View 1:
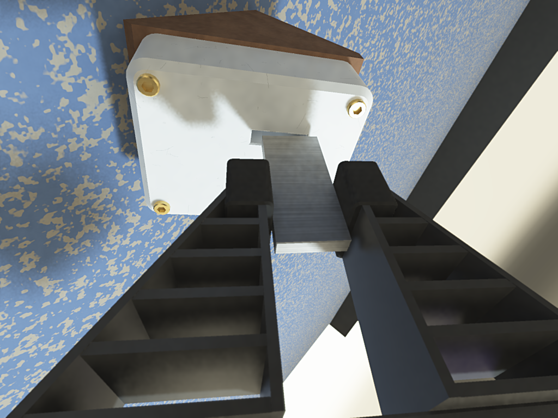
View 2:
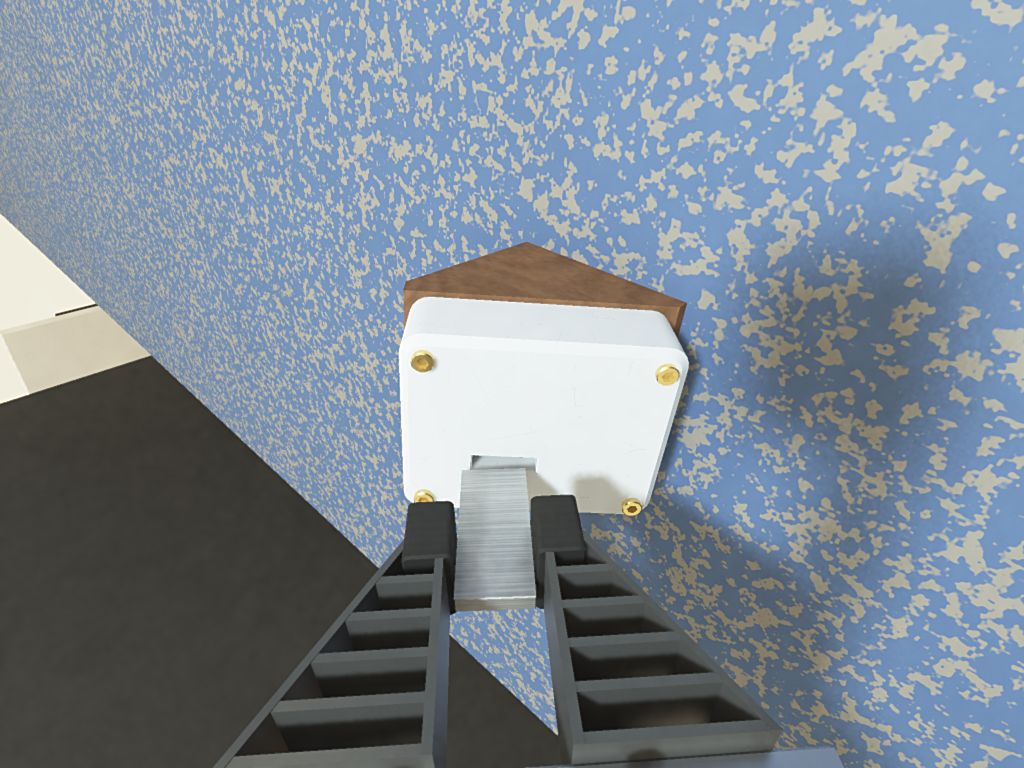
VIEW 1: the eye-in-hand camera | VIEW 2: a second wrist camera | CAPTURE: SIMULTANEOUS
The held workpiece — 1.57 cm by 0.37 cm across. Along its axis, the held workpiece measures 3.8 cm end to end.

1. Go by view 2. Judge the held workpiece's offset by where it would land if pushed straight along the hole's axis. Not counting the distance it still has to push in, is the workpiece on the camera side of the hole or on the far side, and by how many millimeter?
On the far side, 1 mm.
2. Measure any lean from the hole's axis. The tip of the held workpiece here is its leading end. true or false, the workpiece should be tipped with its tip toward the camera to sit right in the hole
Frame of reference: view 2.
true
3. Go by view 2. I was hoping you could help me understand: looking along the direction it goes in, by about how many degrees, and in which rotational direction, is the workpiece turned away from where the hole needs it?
5° counterclockwise
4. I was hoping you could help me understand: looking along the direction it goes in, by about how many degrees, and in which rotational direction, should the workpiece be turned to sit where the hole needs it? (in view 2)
5° clockwise
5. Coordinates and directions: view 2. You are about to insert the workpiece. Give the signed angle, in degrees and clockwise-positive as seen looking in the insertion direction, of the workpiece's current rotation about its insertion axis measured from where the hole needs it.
-5°
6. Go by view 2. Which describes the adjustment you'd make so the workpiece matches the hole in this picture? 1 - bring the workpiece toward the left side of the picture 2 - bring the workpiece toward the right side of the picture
2
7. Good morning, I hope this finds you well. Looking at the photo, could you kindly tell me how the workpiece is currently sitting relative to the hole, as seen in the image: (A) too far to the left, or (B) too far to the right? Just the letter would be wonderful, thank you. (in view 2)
A
